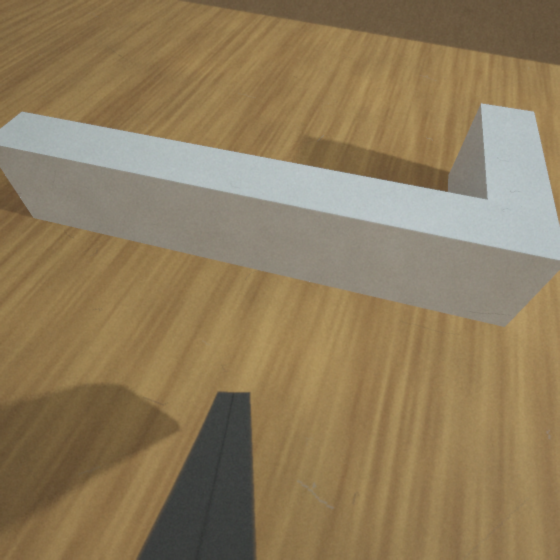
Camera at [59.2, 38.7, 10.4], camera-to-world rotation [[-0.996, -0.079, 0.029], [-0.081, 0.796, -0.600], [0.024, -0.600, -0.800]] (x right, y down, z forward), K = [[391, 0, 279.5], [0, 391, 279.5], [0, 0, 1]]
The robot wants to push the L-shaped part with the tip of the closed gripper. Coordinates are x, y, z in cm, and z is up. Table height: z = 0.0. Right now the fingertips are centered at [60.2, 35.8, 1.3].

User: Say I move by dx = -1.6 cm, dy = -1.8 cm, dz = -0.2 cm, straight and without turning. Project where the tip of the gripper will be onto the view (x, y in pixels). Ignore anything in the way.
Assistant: [305, 351]

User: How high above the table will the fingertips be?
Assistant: 1.1 cm

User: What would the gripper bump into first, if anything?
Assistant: Nothing
